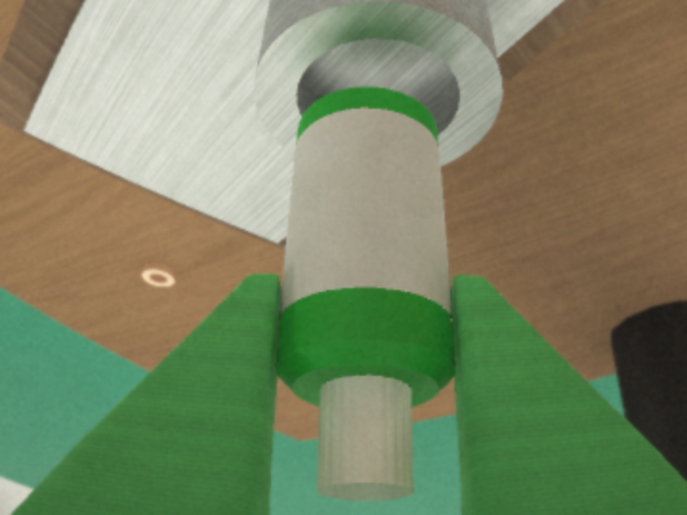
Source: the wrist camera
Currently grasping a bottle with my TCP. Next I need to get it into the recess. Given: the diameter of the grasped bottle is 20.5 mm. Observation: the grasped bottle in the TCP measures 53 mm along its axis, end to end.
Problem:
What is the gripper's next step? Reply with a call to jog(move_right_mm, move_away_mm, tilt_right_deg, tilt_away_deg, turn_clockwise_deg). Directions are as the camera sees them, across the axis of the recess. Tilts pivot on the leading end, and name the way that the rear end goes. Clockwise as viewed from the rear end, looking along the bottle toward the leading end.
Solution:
jog(1.6, -0.2, 0, 0, 0)
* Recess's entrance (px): (378, 101)
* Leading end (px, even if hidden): (367, 126)
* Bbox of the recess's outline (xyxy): [296, 38, 459, 154]
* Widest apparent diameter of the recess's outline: 163 px
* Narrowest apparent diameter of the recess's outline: 115 px
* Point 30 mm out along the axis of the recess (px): (379, 272)
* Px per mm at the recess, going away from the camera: 4.6
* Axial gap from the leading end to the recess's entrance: 5.1 mm
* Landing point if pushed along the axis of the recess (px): (367, 102)
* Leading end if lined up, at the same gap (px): (378, 125)
